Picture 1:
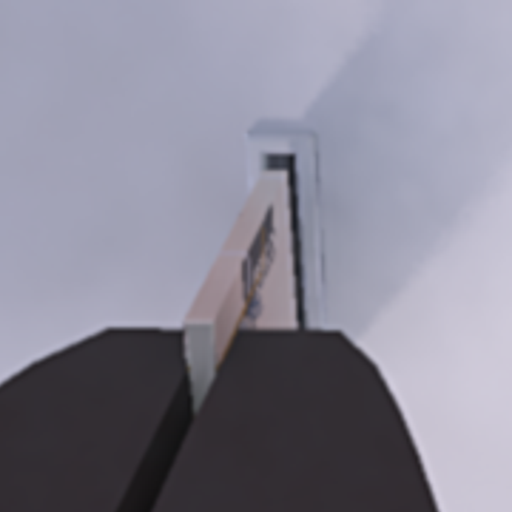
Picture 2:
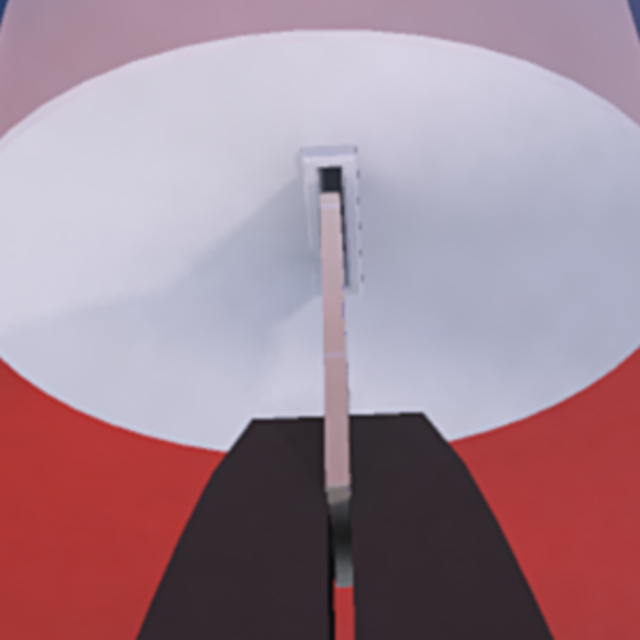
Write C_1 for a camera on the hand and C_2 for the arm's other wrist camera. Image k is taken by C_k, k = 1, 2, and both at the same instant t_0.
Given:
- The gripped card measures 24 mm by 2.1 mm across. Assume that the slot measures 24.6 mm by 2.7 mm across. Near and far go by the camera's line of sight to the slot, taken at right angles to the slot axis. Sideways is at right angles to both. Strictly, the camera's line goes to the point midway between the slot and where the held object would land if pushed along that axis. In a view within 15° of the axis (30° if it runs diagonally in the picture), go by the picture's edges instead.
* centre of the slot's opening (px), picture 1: (288, 283)
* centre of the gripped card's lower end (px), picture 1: (283, 297)
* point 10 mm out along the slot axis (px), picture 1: (269, 328)
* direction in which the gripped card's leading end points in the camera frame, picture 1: [0.01, -0.41, 0.91]
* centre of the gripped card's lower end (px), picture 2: (333, 254)
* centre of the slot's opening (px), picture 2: (333, 232)
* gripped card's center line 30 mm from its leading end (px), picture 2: (341, 518)
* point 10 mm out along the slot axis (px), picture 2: (336, 307)
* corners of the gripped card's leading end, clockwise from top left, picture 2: (320, 192), (339, 191), (346, 309), (329, 309)
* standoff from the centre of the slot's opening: 3.0 mm
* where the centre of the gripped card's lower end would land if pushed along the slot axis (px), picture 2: (333, 232)
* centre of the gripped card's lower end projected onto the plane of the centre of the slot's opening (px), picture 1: (288, 284)

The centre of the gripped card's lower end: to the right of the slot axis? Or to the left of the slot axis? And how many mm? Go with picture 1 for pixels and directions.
right, 0.1 mm

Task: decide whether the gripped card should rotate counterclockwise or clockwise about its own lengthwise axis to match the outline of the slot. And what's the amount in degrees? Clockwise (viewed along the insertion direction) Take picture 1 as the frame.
0 degrees

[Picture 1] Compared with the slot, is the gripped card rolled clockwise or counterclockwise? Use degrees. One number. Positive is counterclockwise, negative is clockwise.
0

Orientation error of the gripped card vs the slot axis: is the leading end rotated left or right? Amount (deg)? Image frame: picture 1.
0 degrees

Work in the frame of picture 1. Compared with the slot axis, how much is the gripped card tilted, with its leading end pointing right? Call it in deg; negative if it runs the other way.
0

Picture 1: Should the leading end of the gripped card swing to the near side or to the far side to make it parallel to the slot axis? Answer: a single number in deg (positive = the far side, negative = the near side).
0
